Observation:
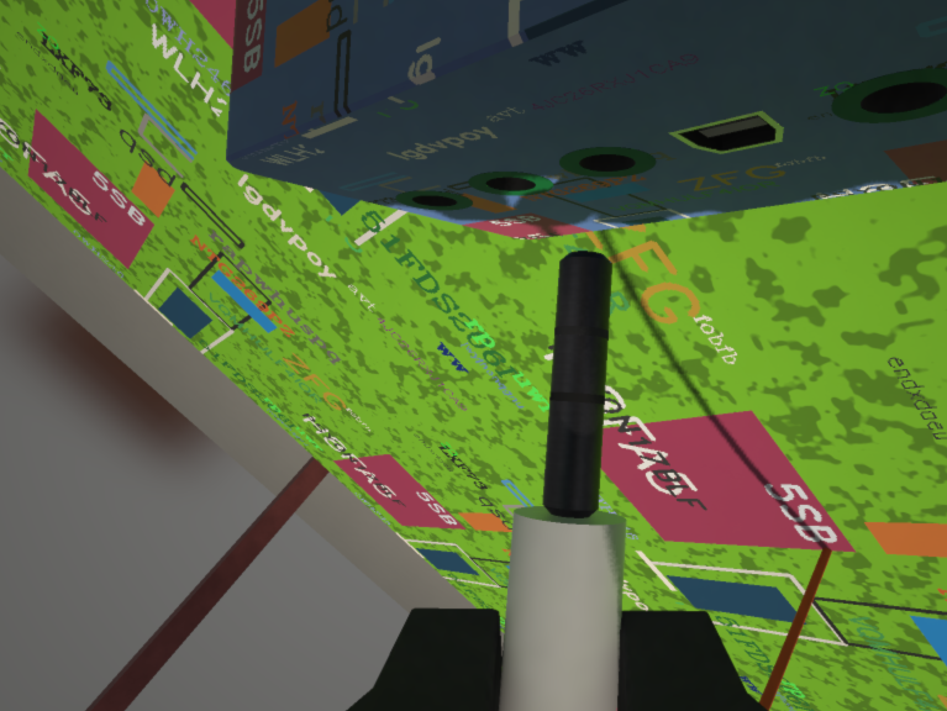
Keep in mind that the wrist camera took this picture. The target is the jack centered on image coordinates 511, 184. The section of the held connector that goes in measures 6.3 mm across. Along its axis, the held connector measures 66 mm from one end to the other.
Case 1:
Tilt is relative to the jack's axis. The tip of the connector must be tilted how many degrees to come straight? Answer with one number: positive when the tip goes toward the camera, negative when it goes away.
+5°

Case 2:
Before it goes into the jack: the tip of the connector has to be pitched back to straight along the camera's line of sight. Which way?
Toward the lens

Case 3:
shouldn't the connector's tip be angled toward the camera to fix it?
yes

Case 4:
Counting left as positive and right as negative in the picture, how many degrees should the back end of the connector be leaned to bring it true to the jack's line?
-3°

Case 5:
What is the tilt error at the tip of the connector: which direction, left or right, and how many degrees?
Right, 3°

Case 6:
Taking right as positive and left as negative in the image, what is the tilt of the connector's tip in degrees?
3°

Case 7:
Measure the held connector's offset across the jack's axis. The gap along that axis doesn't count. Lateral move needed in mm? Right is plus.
-9.7 mm

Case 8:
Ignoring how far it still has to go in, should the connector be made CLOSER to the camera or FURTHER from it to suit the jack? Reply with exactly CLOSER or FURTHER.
FURTHER

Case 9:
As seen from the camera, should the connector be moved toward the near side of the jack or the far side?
far
